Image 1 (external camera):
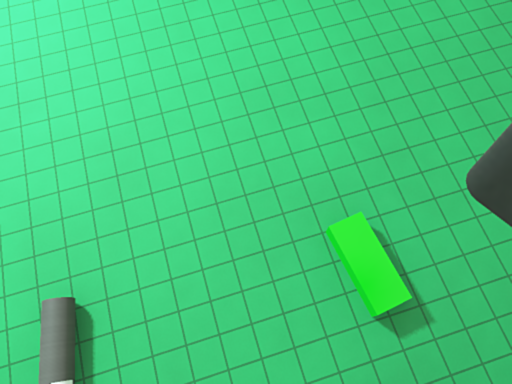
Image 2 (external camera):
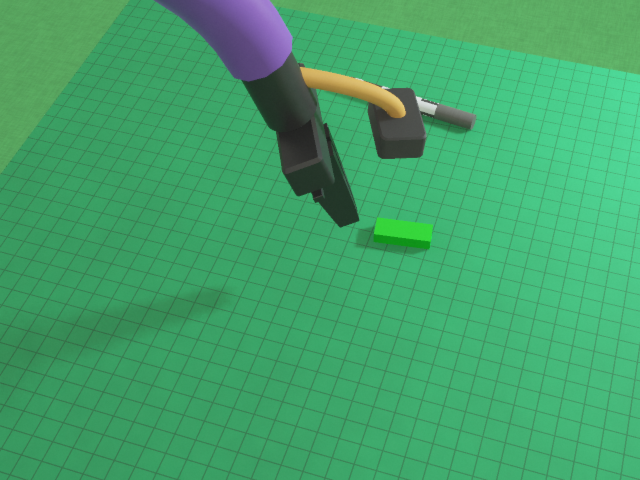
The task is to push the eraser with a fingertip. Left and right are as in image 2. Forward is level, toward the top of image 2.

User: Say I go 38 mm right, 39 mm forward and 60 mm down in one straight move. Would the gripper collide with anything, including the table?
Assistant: Yes.
